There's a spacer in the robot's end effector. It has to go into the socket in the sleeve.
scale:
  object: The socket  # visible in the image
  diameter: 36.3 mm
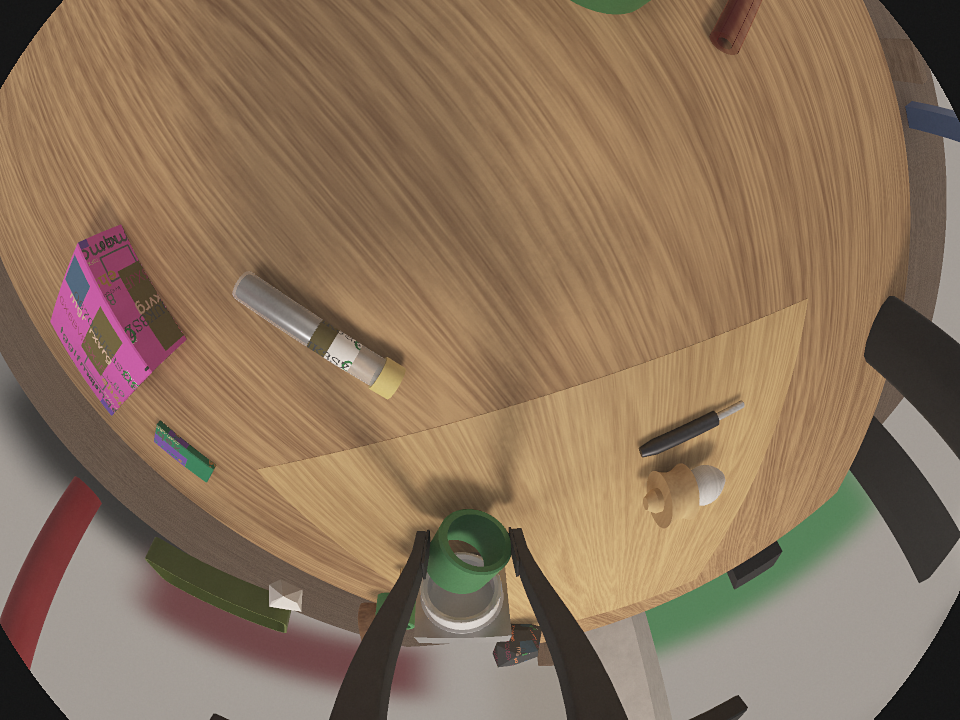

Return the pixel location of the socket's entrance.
(460, 586)
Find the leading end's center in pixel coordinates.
(458, 562)
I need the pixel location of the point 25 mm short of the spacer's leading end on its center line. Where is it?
(475, 541)
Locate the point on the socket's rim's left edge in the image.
(426, 588)
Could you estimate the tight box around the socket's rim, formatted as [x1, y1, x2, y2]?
[427, 557, 494, 616]
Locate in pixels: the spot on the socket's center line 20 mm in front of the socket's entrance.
(459, 573)
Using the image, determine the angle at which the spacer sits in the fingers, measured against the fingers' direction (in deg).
64°
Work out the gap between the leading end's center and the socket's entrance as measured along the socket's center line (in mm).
18.9 mm
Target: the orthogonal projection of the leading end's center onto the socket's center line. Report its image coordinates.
(459, 574)
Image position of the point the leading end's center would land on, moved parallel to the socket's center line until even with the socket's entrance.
(459, 575)
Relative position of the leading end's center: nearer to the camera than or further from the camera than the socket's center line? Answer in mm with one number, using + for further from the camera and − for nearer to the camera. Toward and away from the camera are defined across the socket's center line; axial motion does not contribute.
+6.6
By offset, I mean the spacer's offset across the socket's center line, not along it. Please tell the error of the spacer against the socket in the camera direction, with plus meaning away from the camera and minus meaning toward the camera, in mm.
+6.6 mm
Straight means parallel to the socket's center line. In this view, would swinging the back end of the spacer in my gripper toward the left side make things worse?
No
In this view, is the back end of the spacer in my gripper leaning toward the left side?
No
